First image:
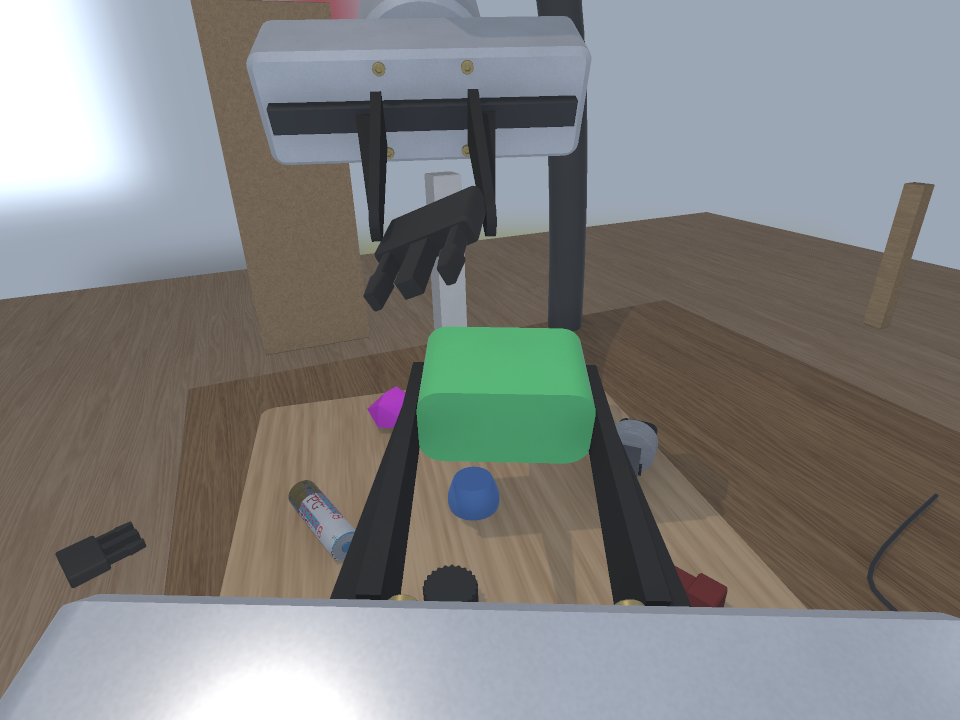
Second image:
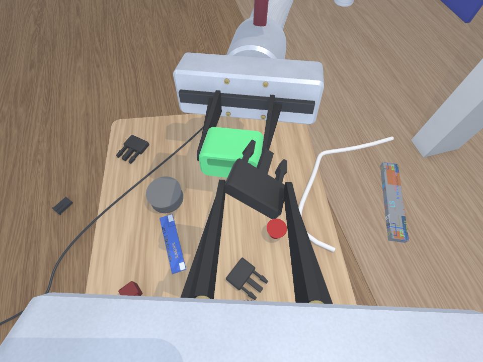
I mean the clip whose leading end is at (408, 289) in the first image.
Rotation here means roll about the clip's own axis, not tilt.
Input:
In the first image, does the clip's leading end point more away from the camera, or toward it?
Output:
Toward

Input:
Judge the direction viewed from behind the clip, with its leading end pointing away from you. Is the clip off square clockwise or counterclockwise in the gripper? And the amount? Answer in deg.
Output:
27.0° clockwise

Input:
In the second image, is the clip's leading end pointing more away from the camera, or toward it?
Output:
Away
